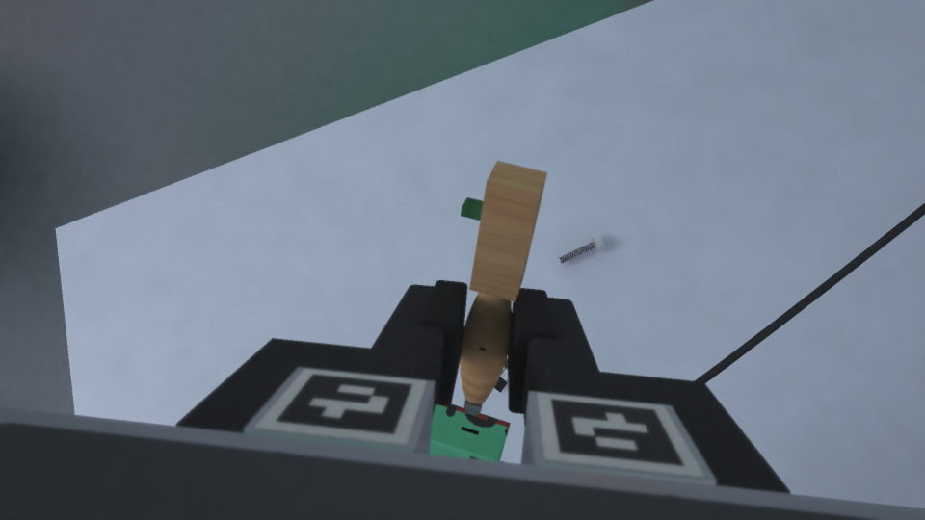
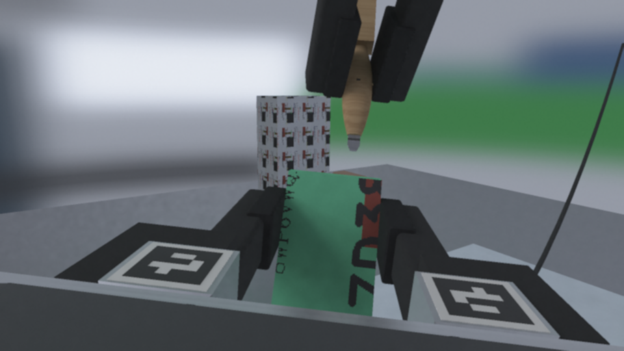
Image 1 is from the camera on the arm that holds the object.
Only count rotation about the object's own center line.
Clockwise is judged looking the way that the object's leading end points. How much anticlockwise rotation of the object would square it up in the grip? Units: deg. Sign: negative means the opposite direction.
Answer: 10
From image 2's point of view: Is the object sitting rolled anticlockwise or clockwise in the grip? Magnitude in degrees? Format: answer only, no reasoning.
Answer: 10 degrees anticlockwise
